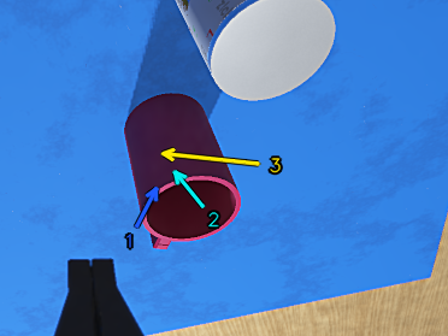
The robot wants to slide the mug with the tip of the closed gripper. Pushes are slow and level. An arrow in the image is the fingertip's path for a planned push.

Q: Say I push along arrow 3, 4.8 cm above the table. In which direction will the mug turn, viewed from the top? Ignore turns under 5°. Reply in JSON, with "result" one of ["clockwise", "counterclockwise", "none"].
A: {"result": "counterclockwise"}
